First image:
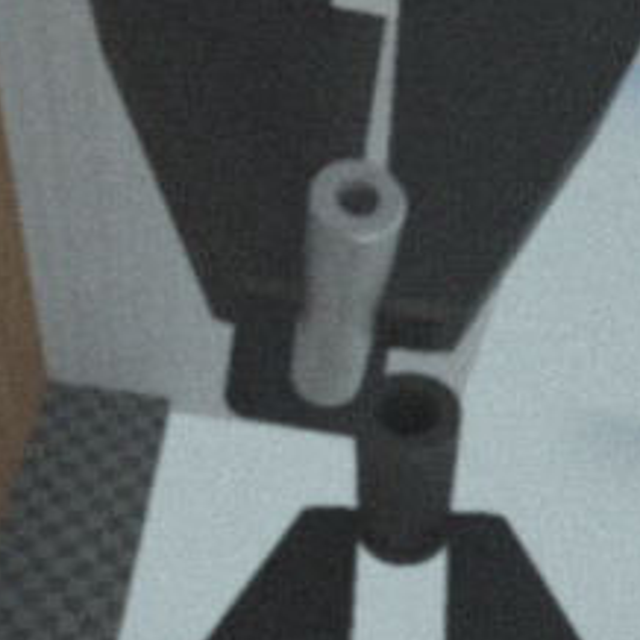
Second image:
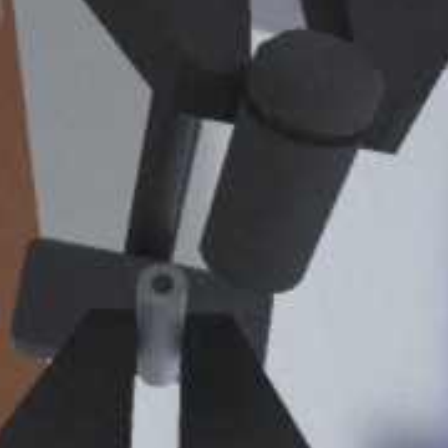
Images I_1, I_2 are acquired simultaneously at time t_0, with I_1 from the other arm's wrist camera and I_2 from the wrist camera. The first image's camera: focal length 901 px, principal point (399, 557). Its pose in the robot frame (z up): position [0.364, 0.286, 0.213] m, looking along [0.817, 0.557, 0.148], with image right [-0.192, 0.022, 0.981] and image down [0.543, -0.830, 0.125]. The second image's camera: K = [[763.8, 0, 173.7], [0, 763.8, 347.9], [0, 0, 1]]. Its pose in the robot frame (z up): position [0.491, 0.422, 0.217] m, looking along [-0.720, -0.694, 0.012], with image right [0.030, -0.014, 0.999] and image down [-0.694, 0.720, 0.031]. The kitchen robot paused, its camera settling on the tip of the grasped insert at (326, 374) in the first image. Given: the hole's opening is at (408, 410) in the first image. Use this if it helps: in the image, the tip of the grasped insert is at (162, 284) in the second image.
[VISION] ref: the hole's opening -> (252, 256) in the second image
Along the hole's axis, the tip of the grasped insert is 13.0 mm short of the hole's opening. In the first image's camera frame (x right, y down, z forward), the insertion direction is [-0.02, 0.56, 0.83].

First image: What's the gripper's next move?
Tilt the grasped insert's tail end 8° to the left and 17° away from the viewer, pivoting on its tip. Shift the grasped insert 8 mm to the right and 7 mm away from the viewer. Then push it straight in.
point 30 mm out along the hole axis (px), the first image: (418, 164)
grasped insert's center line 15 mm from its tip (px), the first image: (342, 282)
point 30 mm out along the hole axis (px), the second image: (194, 419)
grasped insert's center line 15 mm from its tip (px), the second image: (159, 339)
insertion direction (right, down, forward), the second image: [0.20, -0.68, -0.71]
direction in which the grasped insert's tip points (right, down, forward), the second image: [0.04, -0.47, -0.88]
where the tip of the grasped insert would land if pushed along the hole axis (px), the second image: (183, 203)
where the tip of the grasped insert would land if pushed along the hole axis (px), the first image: (332, 462)
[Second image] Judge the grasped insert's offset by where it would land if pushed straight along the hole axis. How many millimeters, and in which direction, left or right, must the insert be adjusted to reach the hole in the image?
9 mm, right
